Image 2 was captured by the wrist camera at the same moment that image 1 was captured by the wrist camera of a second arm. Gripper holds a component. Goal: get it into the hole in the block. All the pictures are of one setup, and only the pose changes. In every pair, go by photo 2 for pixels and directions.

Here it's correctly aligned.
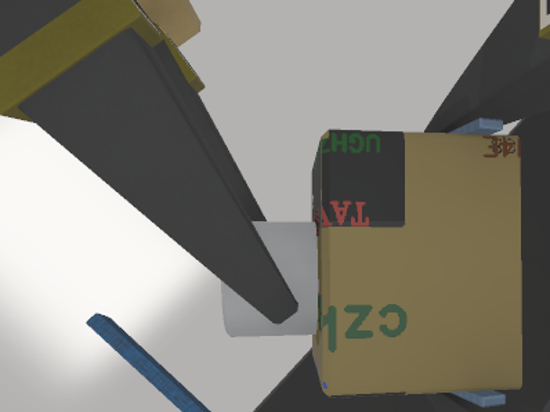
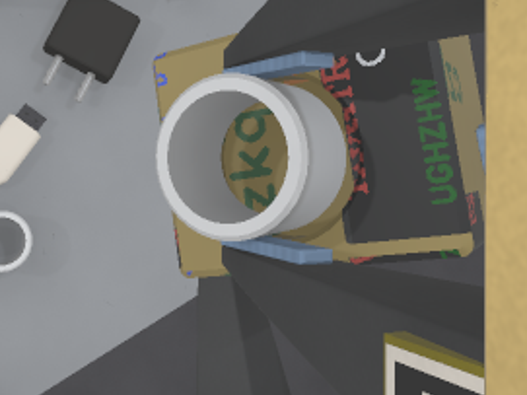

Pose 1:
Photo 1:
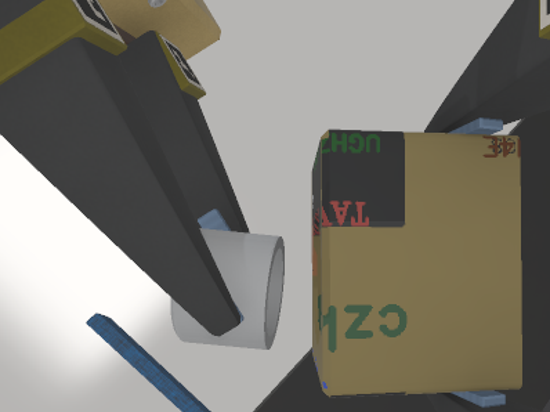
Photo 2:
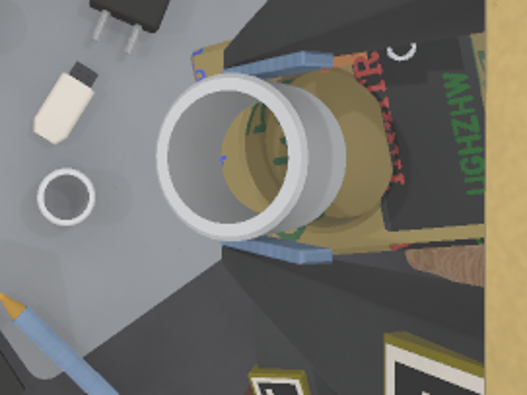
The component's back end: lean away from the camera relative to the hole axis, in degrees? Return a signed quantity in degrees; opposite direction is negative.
-7

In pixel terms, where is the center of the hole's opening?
[312, 149]

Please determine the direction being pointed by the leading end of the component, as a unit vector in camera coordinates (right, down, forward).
[0.53, 0.01, 0.85]
